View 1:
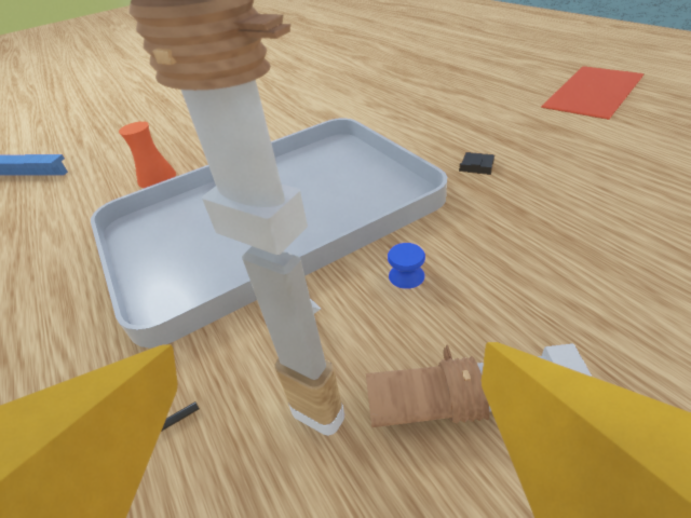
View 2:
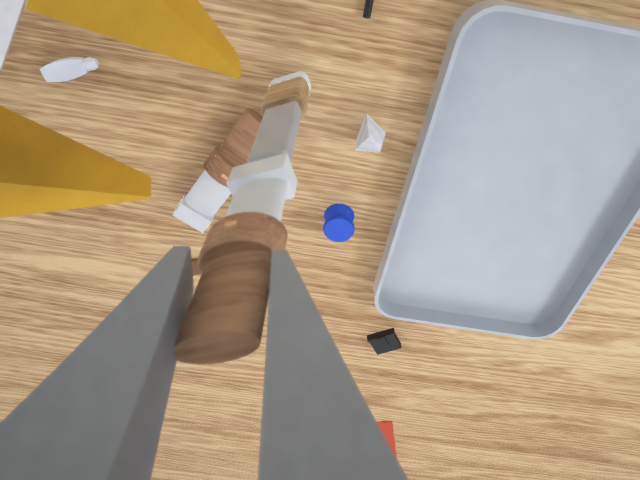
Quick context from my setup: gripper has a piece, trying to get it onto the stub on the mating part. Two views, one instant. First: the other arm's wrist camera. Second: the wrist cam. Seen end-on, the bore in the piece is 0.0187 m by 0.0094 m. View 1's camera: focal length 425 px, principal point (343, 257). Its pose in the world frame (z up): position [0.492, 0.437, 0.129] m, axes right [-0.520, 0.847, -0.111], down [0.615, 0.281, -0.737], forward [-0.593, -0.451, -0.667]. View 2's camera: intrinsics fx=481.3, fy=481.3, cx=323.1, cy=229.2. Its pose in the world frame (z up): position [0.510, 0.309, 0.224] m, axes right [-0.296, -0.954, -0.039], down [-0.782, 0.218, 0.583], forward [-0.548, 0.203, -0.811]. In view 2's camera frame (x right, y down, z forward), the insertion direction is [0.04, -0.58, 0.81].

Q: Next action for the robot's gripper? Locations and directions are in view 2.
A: It's lined up and straight, so push it straight on.
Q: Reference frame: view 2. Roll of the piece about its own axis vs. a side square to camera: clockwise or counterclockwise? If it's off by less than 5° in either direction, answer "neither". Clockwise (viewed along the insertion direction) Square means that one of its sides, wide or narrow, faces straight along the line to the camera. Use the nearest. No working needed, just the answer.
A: counterclockwise
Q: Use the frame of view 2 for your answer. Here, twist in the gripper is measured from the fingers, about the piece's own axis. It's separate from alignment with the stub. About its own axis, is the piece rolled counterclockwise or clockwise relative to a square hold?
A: counterclockwise
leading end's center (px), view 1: (261, 229)
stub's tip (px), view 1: (269, 253)
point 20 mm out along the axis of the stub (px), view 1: (251, 194)
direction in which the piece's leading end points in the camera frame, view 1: [0.11, 0.73, 0.67]
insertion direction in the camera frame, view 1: [0.11, 0.74, 0.67]
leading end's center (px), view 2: (265, 174)
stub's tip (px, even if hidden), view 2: (268, 164)
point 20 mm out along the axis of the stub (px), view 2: (261, 189)
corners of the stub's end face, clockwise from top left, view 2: (250, 163), (283, 154), (287, 165), (254, 173)
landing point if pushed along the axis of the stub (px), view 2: (268, 163)
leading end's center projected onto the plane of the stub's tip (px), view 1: (269, 254)
